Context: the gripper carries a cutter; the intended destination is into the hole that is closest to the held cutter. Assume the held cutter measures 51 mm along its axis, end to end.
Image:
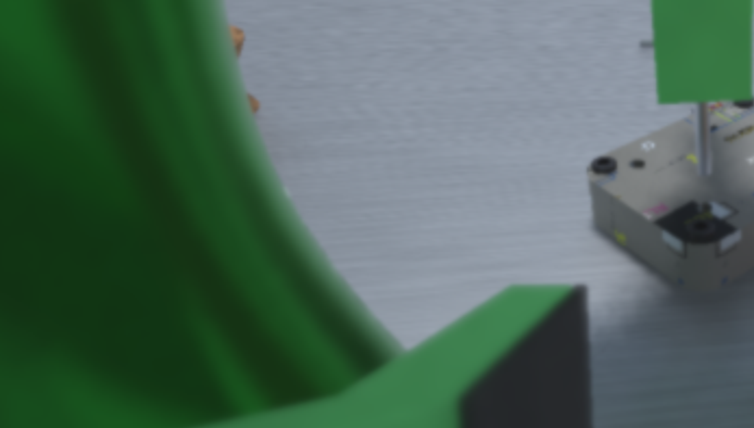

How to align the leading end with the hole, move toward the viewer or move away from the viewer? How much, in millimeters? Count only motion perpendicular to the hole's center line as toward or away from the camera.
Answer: 0 mm
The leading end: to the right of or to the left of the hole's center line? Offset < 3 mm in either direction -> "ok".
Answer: ok
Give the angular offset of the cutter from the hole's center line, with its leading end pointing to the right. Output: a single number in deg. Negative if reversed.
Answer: 0
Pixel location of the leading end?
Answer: [704, 172]
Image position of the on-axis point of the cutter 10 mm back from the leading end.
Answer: [702, 136]
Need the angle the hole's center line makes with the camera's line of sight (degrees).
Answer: 53°
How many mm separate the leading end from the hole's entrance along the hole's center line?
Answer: 10 mm
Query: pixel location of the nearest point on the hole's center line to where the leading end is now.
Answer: [703, 172]
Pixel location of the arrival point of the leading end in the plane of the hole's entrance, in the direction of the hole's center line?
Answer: [705, 207]
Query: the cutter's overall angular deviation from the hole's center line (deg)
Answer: 0°
